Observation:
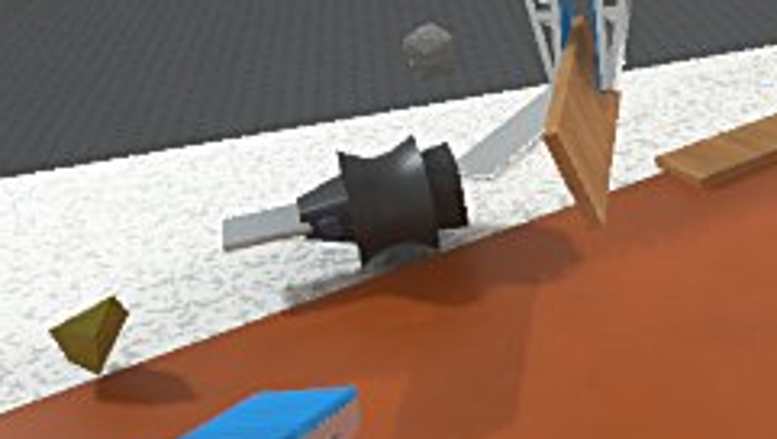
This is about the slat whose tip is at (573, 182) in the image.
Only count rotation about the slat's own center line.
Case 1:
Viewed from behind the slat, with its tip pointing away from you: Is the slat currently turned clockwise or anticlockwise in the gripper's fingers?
clockwise
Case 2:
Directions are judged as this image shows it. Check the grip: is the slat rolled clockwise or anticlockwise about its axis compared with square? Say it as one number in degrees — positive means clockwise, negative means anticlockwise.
-17
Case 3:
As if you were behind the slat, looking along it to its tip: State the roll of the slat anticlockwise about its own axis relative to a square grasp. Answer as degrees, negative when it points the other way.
-17
